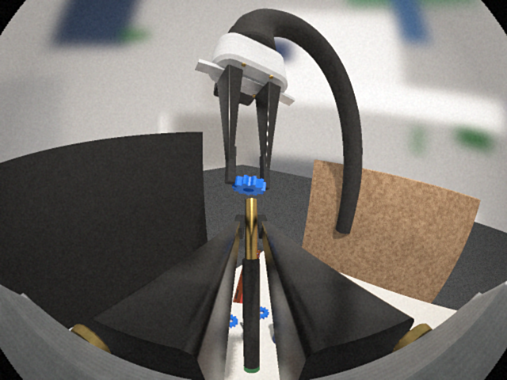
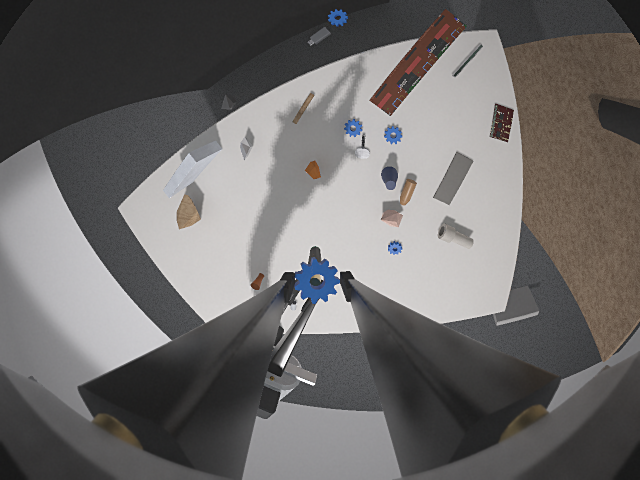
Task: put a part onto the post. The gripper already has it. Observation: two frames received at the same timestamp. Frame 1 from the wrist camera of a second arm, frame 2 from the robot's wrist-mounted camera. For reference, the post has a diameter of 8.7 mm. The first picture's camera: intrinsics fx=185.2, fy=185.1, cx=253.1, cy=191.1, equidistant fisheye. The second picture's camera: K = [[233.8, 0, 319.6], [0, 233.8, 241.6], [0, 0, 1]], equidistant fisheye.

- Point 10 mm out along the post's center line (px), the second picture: (314, 289)
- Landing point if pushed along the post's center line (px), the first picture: (248, 201)
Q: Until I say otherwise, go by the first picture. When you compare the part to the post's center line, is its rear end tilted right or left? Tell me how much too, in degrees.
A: 6° right
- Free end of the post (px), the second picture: (314, 284)
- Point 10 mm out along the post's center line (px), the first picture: (251, 186)
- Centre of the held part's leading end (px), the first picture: (248, 190)
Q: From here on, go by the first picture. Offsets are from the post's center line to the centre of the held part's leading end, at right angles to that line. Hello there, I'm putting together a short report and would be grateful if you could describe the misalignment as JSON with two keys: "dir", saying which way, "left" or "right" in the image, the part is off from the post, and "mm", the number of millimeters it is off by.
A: {"dir": "left", "mm": 2}
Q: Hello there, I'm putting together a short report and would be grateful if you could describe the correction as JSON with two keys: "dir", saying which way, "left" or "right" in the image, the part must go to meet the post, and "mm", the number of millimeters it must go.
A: {"dir": "right", "mm": 2}
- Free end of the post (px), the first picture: (250, 199)
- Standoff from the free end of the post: 9 mm
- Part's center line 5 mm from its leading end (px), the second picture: (317, 281)
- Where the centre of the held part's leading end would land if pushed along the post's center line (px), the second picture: (316, 275)
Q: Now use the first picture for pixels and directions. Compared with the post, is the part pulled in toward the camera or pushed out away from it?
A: Pushed out
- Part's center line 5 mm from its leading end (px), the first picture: (249, 184)
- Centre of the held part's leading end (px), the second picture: (316, 278)
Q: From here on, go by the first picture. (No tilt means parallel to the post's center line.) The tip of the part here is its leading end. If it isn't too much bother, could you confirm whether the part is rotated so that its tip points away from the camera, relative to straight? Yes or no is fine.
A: No
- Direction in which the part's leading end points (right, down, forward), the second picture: [-0.13, -0.10, 0.99]
